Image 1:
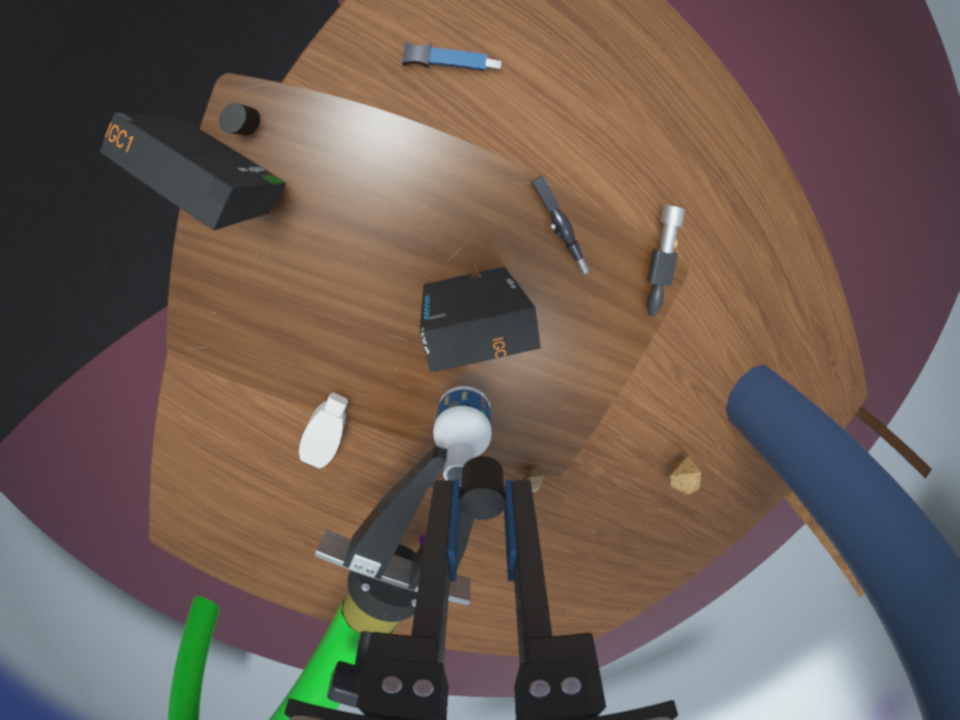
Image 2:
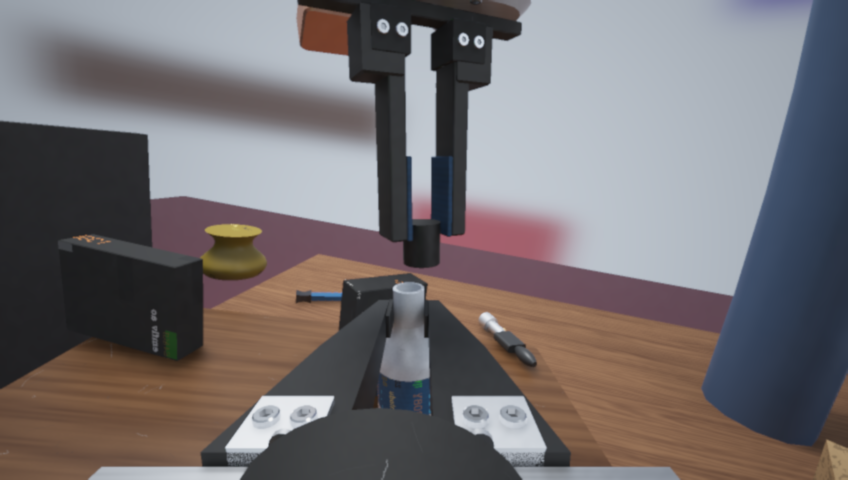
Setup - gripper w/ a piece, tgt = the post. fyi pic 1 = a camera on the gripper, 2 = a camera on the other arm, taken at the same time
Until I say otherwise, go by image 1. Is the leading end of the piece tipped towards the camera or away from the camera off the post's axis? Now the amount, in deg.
0°

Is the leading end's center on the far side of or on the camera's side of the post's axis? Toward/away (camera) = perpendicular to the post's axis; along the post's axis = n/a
camera's side

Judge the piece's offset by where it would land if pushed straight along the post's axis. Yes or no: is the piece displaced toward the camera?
Yes
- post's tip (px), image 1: (458, 475)
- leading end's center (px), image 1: (482, 471)
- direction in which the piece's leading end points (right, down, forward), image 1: [0.01, -0.40, 0.92]
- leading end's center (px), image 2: (421, 262)
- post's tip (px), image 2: (408, 287)
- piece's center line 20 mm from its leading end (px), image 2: (421, 224)
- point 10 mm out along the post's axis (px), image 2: (408, 267)
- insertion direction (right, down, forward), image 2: [0.00, 0.97, 0.22]
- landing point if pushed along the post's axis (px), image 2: (421, 278)
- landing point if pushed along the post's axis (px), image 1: (482, 460)

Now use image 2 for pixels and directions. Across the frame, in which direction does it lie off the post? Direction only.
right

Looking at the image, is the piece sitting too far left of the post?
No

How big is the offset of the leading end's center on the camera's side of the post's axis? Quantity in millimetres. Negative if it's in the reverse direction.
-14

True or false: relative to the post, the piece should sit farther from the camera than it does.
False
